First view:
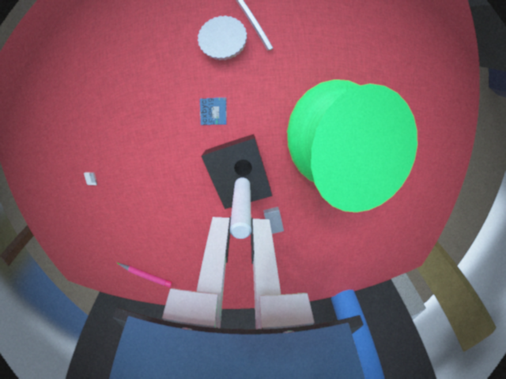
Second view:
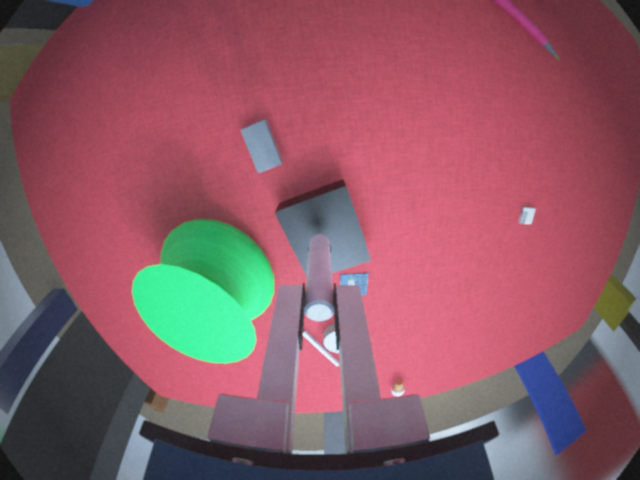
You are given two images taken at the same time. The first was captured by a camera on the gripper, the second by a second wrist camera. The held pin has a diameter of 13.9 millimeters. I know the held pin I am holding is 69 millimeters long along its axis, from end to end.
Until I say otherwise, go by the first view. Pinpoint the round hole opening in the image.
[243, 167]

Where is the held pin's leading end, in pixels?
[242, 183]

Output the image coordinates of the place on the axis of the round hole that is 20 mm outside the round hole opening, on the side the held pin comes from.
[242, 176]

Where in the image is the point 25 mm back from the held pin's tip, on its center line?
[241, 197]

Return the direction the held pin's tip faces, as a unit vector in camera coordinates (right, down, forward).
[-0.03, -0.48, 0.88]

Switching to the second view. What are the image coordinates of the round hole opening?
[319, 249]

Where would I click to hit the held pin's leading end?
[319, 241]

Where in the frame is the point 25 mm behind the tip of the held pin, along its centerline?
[319, 261]

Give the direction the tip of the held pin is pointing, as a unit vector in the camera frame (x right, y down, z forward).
[0.00, -0.47, 0.88]

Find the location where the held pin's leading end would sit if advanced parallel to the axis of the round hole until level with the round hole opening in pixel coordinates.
[319, 235]

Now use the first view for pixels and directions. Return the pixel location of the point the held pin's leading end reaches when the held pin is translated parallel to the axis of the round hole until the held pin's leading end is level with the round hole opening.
[242, 179]

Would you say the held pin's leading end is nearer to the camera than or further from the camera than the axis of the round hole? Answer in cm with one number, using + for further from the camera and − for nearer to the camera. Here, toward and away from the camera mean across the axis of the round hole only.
1.22

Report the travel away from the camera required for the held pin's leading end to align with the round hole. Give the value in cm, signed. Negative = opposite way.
-1.22
